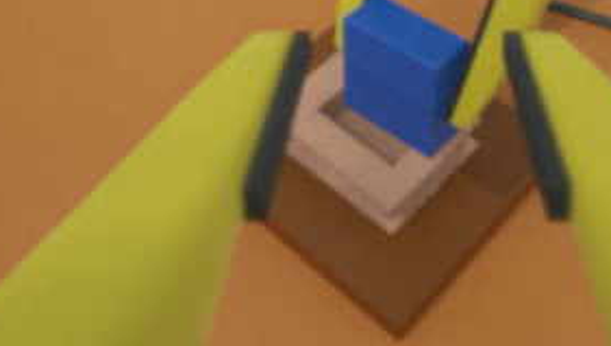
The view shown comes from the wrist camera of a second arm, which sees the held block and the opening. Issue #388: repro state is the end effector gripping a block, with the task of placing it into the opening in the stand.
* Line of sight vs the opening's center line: 36°
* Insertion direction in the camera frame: [0.00, 0.69, 0.72]
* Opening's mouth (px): x=372, y=118
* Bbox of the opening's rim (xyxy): [316, 76, 428, 164]
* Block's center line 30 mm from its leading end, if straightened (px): x=401, y=57
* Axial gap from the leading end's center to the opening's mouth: 36.5 mm

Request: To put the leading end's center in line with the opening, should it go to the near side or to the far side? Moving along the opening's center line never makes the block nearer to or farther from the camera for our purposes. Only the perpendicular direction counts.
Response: Far side

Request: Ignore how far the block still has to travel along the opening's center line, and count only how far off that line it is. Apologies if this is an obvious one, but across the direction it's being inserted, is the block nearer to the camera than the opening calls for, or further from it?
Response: nearer
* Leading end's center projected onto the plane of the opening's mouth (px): x=402, y=181
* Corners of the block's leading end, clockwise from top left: x=348, y=107, x=377, y=83, x=457, y=131, x=429, y=158
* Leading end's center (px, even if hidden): x=402, y=119

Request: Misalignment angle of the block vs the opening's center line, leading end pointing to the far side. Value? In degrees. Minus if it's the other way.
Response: -7

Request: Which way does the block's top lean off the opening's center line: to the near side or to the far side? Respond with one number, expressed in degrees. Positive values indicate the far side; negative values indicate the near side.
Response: +7
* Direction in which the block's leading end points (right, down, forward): [-0.03, 0.78, 0.62]
